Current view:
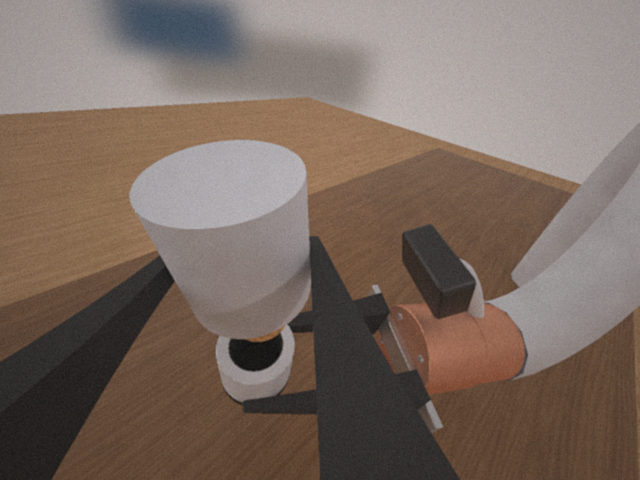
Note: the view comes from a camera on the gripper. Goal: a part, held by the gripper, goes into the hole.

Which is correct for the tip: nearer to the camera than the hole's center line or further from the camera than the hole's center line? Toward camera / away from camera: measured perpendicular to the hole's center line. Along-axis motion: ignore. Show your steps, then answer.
Tip at x=261, y=317, hole at x=256, y=344
Gap along the axis ≈ 24.4 mm
Pushed straight in, it lands at x=261, y=339
Its miss has a component of 4.6 px further from the camera
Scale that way ≈ 1.57 px/mm
Offset = 4.6 / 1.57 = 2.9 mm
Answer: Further
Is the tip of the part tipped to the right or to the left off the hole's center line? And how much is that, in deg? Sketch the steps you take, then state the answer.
Tip at x=261, y=317
50 mm back along its center line: x=244, y=252
If it were straight, that would be at x=263, y=252
The difference has a component of 19.2 px to the left
At about 2.43 px/mm, that's 19.2 / 2.43 = 7.9 mm
Its rear end leans asin(7.9 / 50) = 9° that way, so its tip points to the right
Answer: Right, 9°
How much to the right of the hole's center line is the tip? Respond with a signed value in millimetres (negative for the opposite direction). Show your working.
Tip at x=261, y=317, hole at x=256, y=344
Gap along the axis ≈ 24.4 mm
Pushed straight in, it lands at x=261, y=339
Its miss has a component of 5.0 px to the right
Scale that way ≈ 1.71 px/mm
Offset = 5.0 / 1.71 = 2.9 mm
Answer: 2.9
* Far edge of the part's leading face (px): x=261, y=296
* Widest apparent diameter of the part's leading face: 54 px
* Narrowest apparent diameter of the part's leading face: 44 px
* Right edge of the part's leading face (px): x=287, y=313
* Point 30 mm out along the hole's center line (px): x=256, y=316
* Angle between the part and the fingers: 72°
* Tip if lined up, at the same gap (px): x=256, y=322
